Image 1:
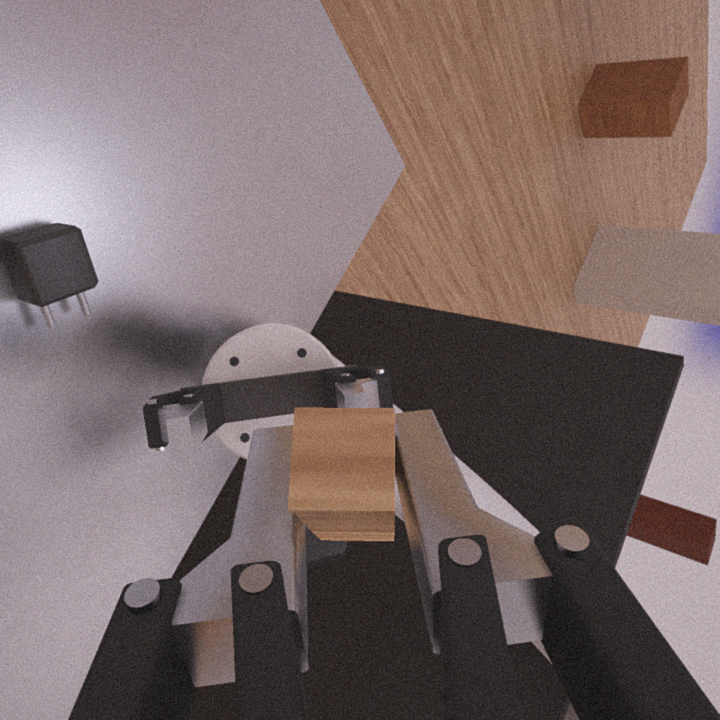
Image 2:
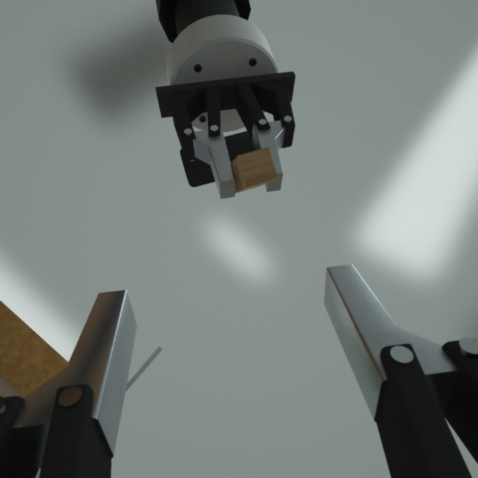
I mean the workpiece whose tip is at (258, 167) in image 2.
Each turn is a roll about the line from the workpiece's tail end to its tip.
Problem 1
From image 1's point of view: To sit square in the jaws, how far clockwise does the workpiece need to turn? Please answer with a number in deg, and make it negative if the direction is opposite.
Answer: -8.0
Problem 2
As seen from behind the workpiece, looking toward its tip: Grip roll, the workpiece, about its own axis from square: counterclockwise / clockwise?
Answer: clockwise
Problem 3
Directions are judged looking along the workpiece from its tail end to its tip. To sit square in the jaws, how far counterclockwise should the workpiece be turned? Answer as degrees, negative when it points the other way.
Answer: 8.0
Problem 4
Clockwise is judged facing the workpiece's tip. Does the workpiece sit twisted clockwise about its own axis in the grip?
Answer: no
